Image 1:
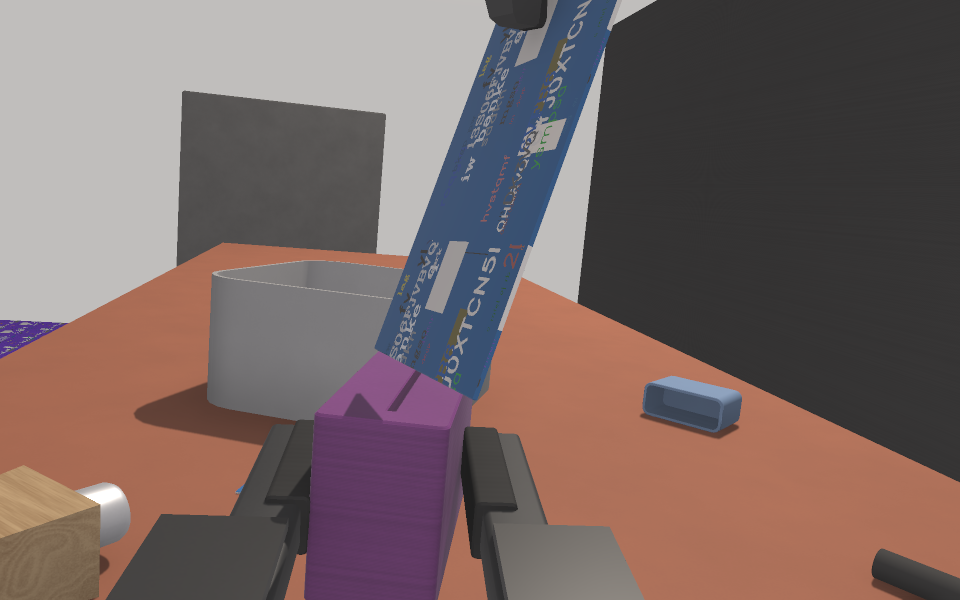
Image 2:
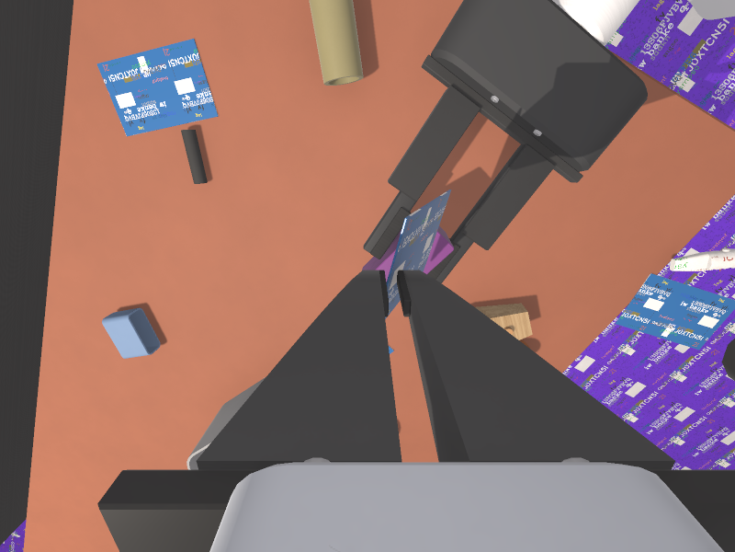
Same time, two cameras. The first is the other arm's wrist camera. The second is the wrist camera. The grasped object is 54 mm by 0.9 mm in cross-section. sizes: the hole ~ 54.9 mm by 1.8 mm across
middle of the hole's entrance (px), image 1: [412, 378]
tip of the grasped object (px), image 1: [416, 370]
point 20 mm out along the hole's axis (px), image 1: [419, 298]
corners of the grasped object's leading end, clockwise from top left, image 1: [375, 349], [379, 350], [473, 399], [468, 397]
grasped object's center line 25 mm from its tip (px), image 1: [460, 252]
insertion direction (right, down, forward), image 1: [-0.09, 0.99, 0.14]
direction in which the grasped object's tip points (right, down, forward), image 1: [-0.34, 0.94, -0.07]
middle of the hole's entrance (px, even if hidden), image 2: [402, 269]
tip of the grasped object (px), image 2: [436, 232]
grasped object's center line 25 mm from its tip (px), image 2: [425, 242]
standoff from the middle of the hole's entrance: 11.0 mm
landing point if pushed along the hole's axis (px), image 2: [434, 228]
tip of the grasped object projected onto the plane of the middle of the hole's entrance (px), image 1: [412, 424]
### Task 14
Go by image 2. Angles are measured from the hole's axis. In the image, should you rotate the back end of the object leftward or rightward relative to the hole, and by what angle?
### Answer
Rightward, 19°
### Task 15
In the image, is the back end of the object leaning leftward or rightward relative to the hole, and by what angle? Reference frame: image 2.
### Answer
Leftward, 19°
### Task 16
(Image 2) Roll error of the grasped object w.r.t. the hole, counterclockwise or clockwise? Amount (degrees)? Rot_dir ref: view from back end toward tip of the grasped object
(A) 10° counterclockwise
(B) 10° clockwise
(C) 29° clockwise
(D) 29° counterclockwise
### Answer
D
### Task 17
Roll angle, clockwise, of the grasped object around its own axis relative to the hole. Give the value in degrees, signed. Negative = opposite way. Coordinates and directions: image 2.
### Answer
-29
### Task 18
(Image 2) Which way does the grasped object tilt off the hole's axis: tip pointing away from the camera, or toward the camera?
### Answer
away
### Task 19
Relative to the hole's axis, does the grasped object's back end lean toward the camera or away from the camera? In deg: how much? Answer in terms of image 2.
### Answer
5° toward
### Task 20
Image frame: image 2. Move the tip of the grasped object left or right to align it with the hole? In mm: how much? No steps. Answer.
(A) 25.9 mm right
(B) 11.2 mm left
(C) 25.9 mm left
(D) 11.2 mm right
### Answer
C
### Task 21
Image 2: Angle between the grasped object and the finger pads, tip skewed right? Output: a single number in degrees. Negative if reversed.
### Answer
24
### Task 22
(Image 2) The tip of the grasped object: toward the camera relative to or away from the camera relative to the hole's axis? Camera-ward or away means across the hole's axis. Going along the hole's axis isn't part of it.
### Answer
toward
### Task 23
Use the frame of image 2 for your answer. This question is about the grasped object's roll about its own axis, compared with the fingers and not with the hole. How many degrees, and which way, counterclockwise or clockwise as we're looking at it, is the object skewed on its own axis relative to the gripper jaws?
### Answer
14 degrees clockwise
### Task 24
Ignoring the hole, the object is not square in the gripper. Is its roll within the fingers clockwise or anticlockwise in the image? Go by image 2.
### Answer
Clockwise
